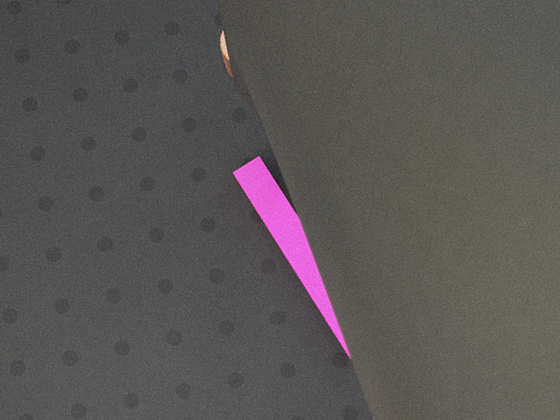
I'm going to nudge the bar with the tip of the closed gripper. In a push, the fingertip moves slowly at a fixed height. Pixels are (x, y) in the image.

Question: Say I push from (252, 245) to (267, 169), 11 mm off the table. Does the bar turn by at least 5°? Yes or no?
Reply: Yes
